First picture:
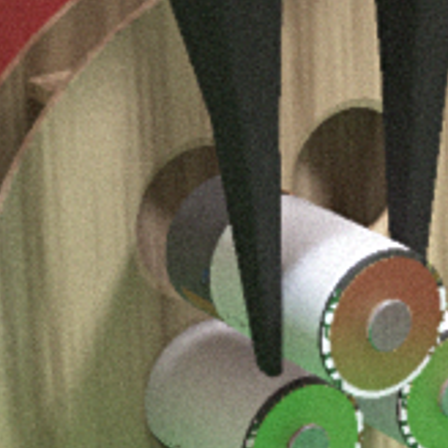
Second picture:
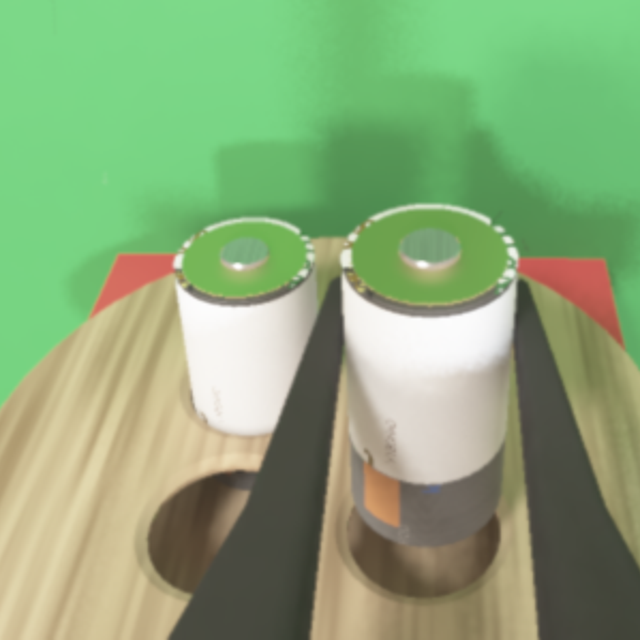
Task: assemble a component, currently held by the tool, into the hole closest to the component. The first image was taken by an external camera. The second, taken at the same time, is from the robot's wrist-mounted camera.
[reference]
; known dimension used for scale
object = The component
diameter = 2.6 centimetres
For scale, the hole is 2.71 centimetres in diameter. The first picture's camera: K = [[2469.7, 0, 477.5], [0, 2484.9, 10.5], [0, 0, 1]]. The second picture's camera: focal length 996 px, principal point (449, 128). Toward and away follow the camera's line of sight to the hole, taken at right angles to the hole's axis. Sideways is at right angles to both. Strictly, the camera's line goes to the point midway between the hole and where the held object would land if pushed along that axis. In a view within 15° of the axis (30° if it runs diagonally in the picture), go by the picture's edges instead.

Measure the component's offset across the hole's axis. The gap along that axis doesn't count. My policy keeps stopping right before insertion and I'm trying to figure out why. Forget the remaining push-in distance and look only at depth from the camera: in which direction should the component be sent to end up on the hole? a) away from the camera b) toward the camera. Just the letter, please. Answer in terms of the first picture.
b

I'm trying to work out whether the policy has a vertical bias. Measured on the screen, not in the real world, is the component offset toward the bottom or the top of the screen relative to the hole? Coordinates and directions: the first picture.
Bottom

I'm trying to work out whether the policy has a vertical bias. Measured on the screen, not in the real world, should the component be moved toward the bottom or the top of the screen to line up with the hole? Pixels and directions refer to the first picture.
Top
